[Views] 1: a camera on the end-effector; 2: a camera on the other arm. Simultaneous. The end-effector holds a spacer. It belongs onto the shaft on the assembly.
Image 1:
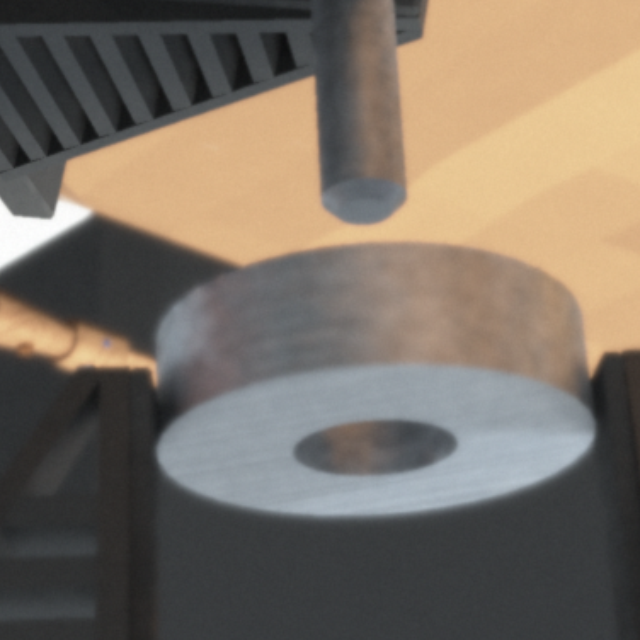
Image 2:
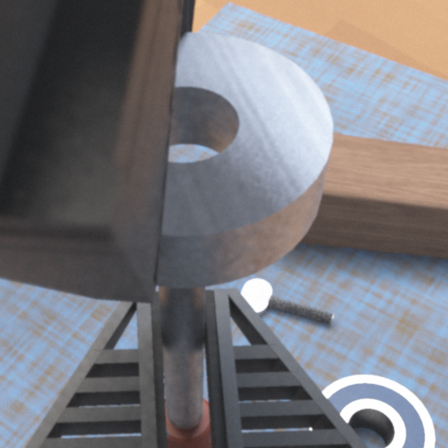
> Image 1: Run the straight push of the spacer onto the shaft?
Yes. It's lined up and straight, so slide it straight on.
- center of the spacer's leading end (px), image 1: (368, 336)
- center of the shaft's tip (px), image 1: (364, 212)
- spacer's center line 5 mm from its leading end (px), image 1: (371, 395)
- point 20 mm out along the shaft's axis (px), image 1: (379, 446)
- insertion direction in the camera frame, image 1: [-0.03, -0.92, 0.38]
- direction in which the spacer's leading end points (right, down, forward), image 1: [-0.04, -0.92, 0.39]
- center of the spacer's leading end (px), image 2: (184, 180)
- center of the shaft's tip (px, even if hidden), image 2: (180, 232)
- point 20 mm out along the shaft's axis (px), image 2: (178, 120)
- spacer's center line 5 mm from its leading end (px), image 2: (184, 150)
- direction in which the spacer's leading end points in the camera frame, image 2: [0.06, 0.59, 0.81]
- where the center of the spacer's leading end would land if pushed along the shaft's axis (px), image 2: (185, 234)
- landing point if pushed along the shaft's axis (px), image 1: (360, 216)
